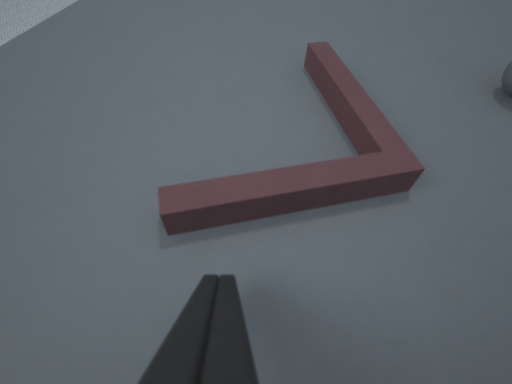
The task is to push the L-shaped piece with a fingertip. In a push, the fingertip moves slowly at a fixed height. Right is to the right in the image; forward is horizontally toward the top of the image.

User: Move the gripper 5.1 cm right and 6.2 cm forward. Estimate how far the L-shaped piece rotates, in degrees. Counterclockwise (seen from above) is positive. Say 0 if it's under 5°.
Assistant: 0
